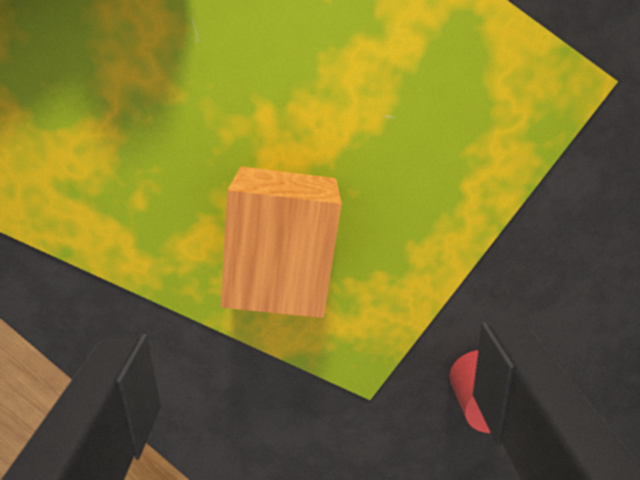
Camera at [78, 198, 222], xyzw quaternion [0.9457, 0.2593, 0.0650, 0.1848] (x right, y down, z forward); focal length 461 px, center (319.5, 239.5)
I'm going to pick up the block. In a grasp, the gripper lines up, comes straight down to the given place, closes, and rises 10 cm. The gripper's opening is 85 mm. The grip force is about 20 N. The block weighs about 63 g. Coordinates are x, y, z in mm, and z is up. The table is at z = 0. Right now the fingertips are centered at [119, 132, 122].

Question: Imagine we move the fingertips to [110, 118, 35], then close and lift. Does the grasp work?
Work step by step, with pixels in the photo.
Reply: Open fingertips: [183, 258] and [375, 252]
Their height above the table: 35 mm
Way in: clear.
The fingers overlap it by 6 mm from their tips.
Width at the pads: 50 mm
Once gripped, the pads press on it about 5° from head-on.
Weight: about 63 g
Center of mass: [280, 239], 2 mm horizontally from the middle of where it's gripped
The pads can hold that.
Answer: Yes.

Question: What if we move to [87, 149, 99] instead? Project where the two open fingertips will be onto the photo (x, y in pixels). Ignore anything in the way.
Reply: [96, 230] and [398, 220]

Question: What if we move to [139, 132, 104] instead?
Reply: [233, 360] and [507, 350]

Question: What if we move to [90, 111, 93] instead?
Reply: [73, 323] and [337, 314]

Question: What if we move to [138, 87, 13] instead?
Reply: [217, 311] and [379, 305]

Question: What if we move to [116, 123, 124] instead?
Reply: [129, 397] and [449, 386]

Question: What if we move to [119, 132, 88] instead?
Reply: [185, 304] and [441, 296]
